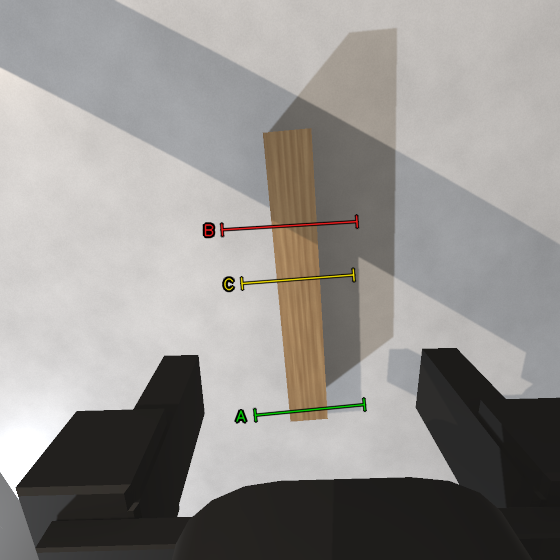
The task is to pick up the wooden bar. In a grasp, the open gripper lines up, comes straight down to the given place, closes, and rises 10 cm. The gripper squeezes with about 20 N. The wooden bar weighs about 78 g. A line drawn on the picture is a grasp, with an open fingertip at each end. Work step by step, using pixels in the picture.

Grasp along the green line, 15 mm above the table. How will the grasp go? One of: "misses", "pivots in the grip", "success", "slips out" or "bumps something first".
Open fingertips: [255, 415] and [364, 404]
Way in: clear.
The fingers overlap it by 15 mm from their tips.
Width at the pads: 23 mm
Once gripped, the pads press on it head-on.
Weight: about 78 g
Center of mass: [297, 285], 86 mm horizontally from the middle of where it's gripped
The pads can hold that.
Answer: success
